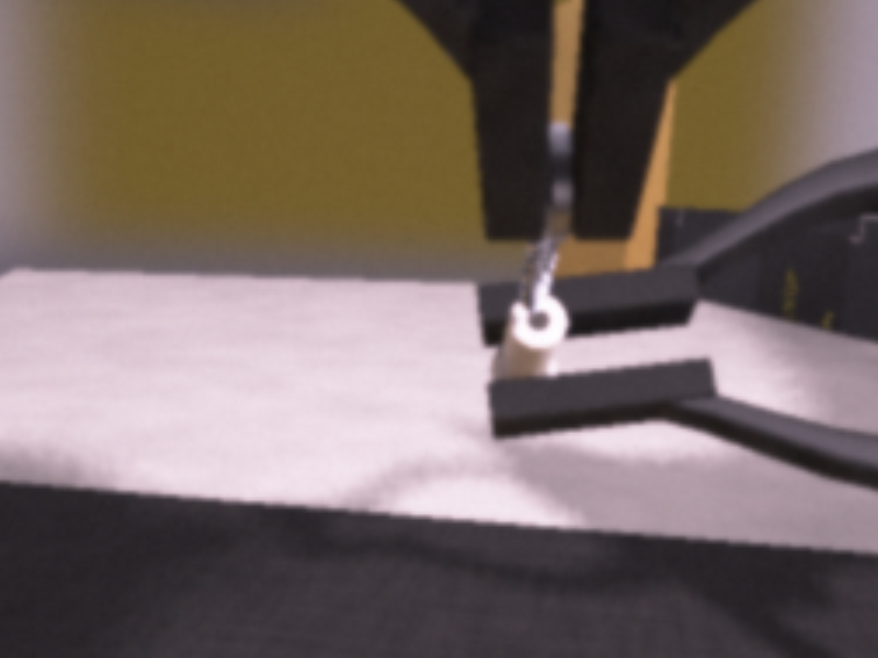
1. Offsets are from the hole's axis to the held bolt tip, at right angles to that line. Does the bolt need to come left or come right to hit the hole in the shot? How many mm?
Right, 2 mm

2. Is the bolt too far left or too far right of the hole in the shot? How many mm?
Left, 2 mm

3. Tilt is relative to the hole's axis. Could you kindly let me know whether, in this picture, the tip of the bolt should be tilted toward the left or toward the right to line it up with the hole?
The tip should be tilted toward the left.
